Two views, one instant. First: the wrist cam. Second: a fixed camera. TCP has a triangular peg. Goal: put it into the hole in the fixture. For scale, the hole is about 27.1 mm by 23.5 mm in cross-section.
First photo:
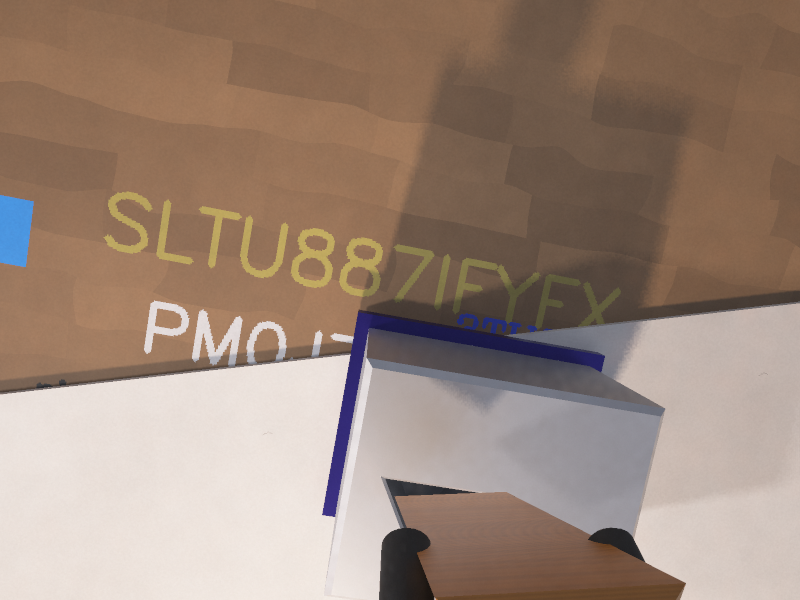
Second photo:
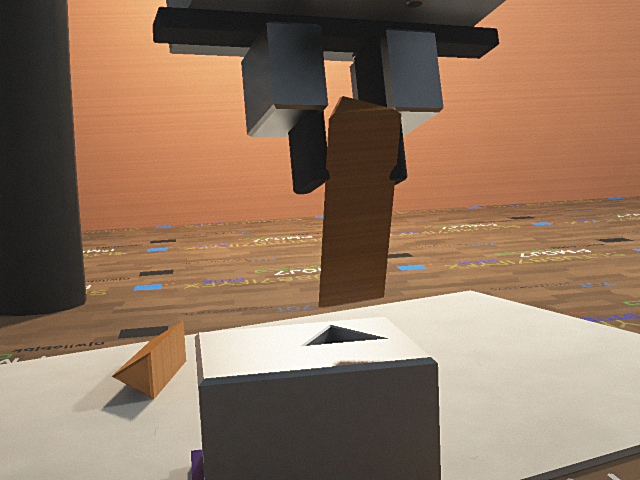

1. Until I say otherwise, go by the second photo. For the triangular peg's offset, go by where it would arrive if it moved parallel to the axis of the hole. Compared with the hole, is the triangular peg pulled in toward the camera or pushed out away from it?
Pulled in
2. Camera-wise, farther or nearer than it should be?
Nearer
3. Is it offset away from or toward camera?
Toward
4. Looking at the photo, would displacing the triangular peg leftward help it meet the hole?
Yes
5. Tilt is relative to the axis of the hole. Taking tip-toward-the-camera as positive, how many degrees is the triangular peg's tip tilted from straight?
-18 degrees
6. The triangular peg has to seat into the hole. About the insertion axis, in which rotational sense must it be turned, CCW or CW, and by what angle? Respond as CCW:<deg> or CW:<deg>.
CW:11
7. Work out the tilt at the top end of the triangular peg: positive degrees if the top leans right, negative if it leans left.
+6°
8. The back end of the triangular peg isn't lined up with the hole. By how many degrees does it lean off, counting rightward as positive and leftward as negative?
+6°
